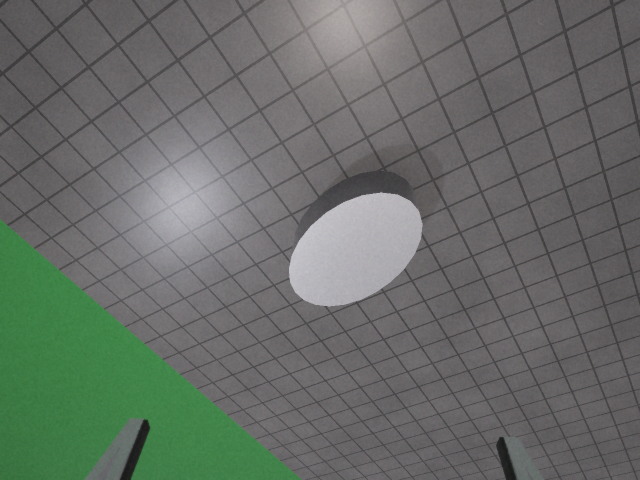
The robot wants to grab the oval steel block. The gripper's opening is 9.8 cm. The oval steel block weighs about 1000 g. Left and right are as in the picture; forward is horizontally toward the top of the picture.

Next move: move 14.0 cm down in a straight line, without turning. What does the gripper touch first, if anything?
Nothing
